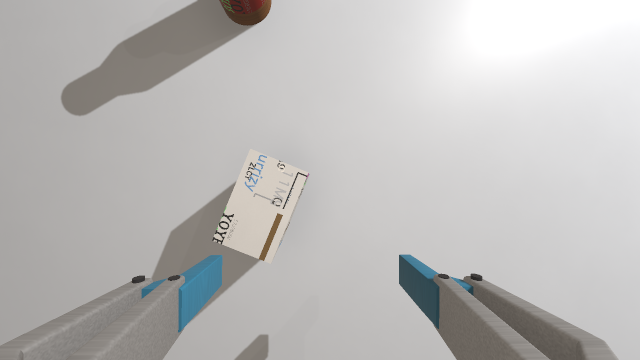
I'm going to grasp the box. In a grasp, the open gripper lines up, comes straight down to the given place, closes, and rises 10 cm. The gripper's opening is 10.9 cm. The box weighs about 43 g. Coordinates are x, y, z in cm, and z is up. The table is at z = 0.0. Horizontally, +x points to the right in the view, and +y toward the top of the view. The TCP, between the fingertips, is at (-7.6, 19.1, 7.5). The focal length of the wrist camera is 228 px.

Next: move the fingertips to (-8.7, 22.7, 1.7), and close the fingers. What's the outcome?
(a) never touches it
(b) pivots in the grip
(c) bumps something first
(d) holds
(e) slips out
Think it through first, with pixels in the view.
Open fingertips: (234, 203) and (360, 203)
Their height above the table: 1.7 cm
Way in: clear.
The fingers overlap it by 4.2 cm from their tips.
Width at the pads: 4.6 cm
Once gripped, the pads press on it about 10° from head-on.
Weight: about 43 g
Center of mass: (268, 202), 0.2 cm horizontally from the middle of where it's gripped
The pads can hold that.
Answer: d

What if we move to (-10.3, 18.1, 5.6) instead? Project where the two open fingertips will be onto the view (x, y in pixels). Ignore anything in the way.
(192, 275) and (349, 274)

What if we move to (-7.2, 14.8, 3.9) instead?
(245, 308) and (386, 307)
